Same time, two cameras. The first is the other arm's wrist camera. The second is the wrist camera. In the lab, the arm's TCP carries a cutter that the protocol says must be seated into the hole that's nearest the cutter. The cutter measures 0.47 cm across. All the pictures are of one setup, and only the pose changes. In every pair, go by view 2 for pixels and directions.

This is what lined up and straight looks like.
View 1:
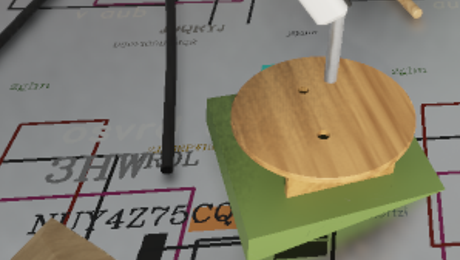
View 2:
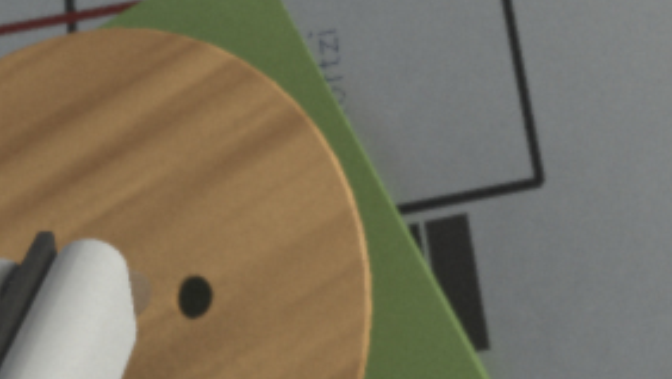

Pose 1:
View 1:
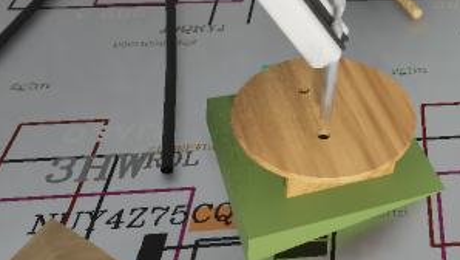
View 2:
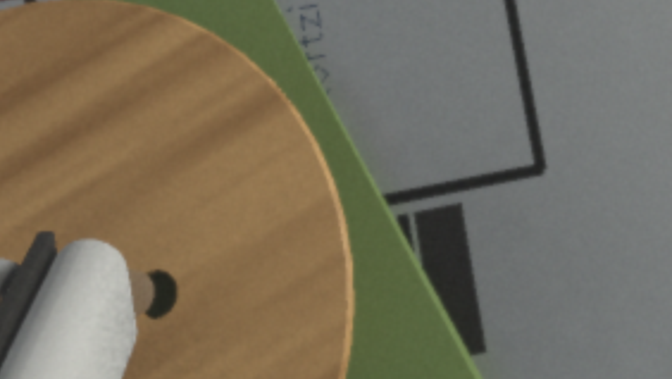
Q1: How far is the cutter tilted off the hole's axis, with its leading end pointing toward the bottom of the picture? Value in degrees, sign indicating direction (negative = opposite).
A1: -0.2
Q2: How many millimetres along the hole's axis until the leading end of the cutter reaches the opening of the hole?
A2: 8.1 mm

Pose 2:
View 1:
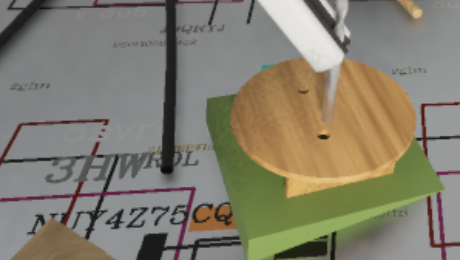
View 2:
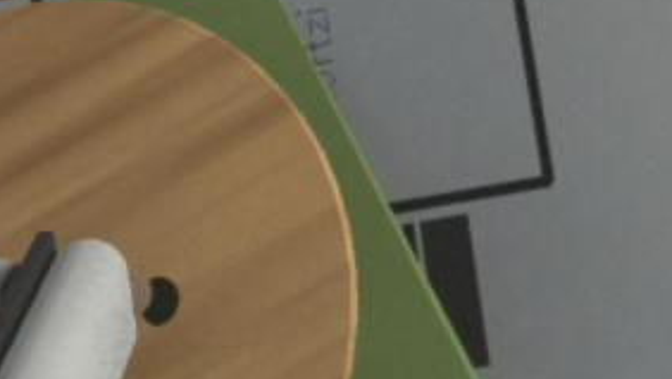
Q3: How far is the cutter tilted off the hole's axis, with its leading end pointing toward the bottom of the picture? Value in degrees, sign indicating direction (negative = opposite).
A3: 0.0
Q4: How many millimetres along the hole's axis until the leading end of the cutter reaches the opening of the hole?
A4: 6.4 mm
